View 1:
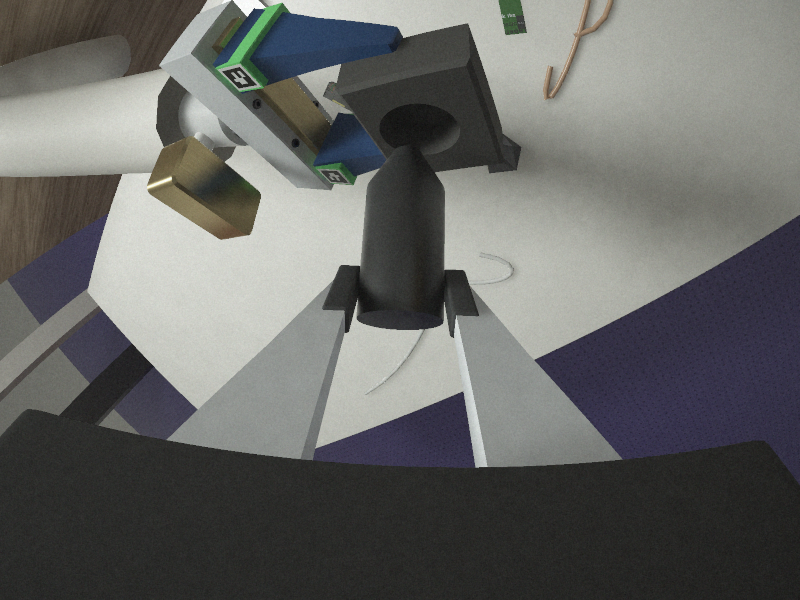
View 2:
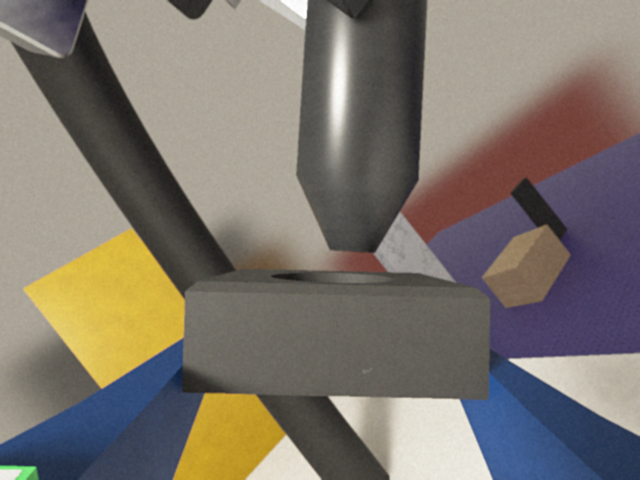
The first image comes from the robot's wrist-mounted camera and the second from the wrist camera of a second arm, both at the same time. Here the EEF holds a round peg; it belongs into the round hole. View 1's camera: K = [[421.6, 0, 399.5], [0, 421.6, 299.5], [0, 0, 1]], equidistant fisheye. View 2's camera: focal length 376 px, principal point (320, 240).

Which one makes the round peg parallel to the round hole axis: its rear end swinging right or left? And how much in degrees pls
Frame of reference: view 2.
Left, 2 degrees
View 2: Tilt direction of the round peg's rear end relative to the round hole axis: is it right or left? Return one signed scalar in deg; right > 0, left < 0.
2
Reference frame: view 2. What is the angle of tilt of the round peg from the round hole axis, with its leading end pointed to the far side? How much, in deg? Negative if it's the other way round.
-1
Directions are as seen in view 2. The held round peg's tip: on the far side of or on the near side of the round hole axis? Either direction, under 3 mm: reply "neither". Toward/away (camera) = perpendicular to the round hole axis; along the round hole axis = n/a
Near side
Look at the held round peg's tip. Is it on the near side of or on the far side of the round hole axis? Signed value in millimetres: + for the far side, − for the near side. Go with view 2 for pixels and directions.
-6.1
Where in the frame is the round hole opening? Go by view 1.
(419, 131)
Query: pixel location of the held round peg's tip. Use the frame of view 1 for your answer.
(407, 153)
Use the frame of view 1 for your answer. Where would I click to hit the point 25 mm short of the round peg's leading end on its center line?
(405, 208)
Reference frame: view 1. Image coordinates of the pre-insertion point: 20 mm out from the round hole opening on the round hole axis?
(416, 172)
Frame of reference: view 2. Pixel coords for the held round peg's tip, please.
(352, 251)
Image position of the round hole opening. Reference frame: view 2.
(332, 277)
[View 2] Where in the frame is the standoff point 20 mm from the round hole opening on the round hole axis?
(333, 199)
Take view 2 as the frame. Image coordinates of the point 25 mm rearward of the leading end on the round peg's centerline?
(358, 148)
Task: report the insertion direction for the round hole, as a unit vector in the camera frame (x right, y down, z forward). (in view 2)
[-0.02, 1.00, -0.02]
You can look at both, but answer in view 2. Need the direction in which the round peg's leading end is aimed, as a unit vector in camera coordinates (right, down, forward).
[-0.06, 1.00, -0.04]
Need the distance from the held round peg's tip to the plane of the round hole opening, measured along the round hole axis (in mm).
6.7 mm
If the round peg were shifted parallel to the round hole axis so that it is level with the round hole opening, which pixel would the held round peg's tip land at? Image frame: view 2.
(351, 279)
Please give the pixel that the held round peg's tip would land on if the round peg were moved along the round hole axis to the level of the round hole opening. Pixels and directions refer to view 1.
(408, 140)
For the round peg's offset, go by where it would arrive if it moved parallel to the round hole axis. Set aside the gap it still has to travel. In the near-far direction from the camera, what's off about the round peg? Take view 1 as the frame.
It's too far from the camera.
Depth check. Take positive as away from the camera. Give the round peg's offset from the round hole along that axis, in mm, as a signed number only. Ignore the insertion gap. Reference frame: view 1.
+6.6
